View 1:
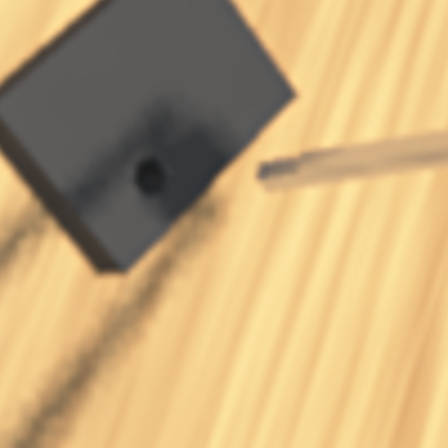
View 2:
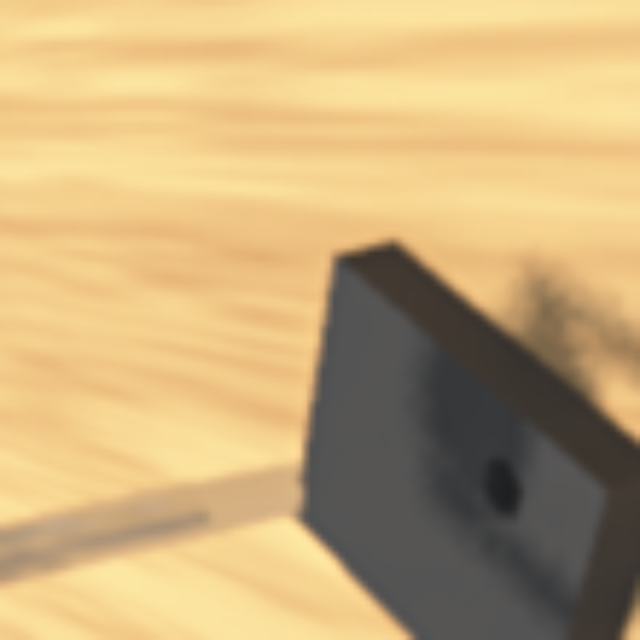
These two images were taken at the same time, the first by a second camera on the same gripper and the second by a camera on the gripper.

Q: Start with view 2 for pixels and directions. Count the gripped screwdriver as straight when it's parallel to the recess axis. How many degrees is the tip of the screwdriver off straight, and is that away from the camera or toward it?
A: 3°, toward the camera

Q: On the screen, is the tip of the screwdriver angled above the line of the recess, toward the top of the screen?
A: No

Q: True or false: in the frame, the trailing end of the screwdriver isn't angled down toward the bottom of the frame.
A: True

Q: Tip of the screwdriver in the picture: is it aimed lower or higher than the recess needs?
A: lower

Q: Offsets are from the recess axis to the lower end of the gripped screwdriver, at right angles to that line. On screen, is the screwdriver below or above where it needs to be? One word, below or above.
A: above

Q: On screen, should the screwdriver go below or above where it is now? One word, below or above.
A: below
